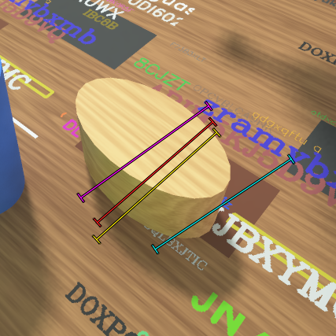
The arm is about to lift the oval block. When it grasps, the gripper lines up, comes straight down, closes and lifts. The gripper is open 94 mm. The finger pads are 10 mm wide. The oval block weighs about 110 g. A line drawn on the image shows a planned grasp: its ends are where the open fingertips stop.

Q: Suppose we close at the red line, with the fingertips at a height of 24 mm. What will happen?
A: It's held firmly, and lifts cleanly.
